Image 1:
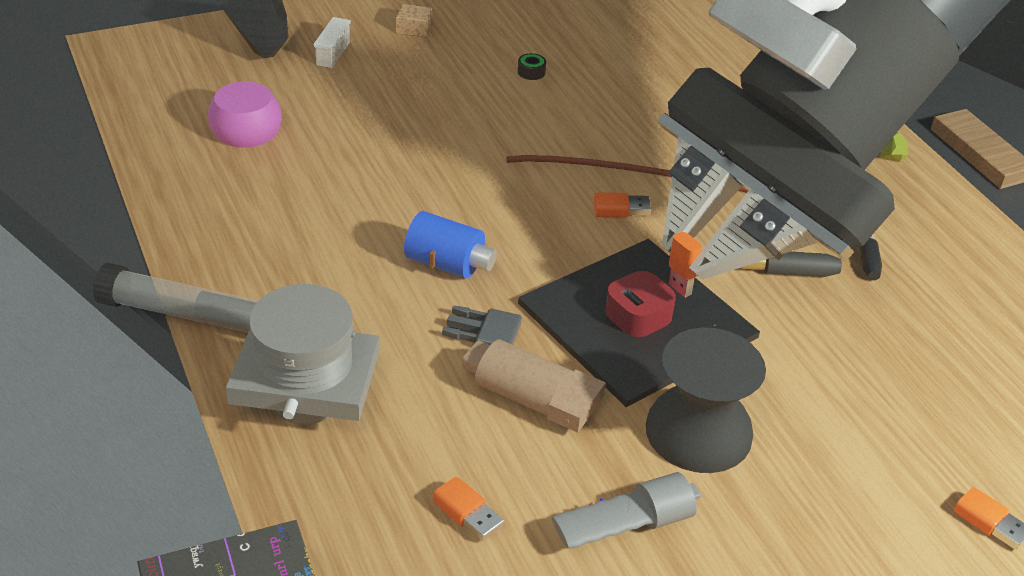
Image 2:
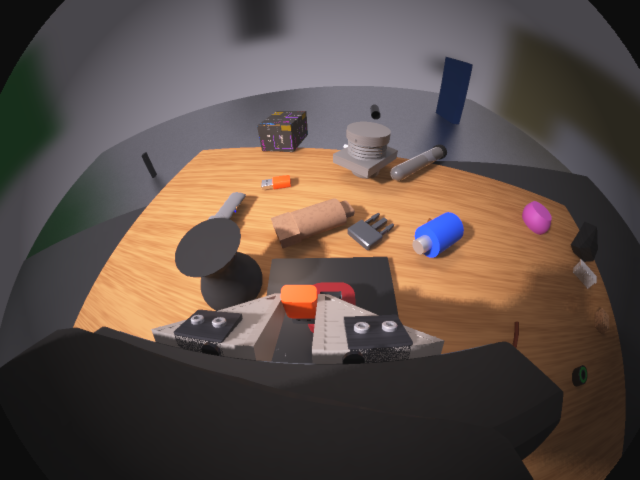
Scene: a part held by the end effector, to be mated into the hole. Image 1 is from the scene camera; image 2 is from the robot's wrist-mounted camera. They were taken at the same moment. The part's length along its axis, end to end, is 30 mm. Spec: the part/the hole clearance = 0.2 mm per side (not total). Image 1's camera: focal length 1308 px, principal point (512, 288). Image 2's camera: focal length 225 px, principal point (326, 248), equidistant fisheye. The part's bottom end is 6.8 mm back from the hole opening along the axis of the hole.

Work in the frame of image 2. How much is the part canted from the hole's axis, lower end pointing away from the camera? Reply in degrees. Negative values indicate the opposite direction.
-0.5
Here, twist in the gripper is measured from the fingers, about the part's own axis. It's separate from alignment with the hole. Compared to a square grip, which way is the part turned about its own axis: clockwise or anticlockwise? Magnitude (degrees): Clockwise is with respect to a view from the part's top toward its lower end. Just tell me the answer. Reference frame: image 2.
0.0°
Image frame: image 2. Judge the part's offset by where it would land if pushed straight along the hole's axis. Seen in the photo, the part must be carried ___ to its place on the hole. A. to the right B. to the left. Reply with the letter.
A
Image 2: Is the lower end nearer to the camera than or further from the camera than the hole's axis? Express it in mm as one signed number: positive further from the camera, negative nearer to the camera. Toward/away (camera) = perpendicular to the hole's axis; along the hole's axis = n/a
-15.6
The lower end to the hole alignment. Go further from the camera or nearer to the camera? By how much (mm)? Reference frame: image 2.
further, 15.6 mm
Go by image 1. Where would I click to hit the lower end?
(680, 289)
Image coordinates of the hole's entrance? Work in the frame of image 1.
(632, 297)
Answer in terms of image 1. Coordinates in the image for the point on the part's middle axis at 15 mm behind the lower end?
(683, 265)
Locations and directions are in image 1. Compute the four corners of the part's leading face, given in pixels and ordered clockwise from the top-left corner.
(668, 284), (675, 280), (692, 294), (684, 298)
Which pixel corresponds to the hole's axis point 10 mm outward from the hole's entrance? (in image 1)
(634, 281)
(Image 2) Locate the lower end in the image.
(304, 320)
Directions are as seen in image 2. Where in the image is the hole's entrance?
(330, 295)
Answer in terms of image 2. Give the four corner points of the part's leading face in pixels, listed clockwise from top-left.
(293, 315), (316, 316), (316, 324), (292, 323)
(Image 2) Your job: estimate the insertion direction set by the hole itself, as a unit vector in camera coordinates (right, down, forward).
[0.02, 0.62, 0.79]
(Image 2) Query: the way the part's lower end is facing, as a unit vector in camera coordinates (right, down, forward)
[0.00, 0.63, 0.78]
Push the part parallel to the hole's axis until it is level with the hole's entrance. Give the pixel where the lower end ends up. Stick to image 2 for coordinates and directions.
(306, 324)
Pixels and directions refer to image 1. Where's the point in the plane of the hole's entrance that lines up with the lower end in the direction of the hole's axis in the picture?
(678, 299)
